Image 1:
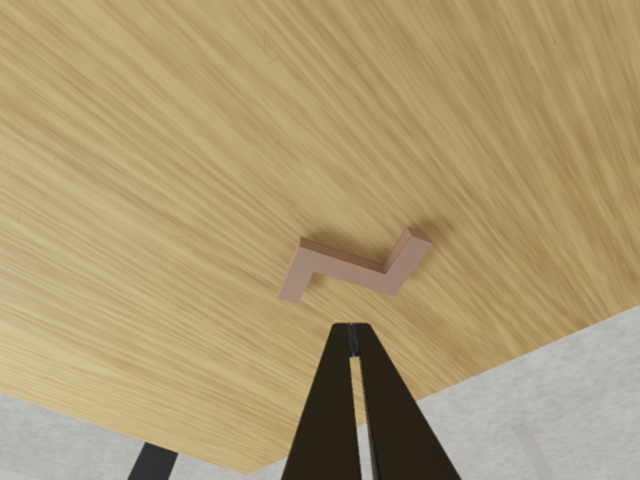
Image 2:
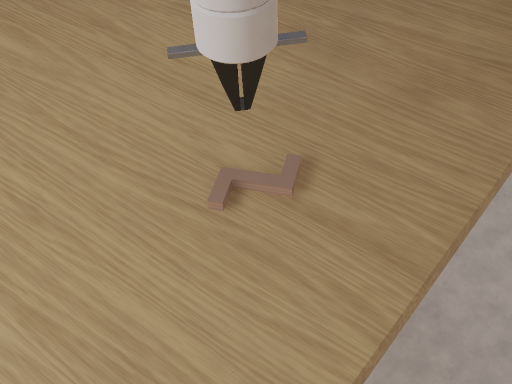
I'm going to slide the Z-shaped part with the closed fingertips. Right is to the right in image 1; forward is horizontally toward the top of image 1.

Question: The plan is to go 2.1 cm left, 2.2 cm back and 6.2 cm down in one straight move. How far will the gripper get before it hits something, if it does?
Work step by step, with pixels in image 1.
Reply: Path of the gripper's tip: [350, 325] to [310, 272]
Height above the table: 8.3 cm to 2.1 cm
Nothing is in the way.
Answer: All the way
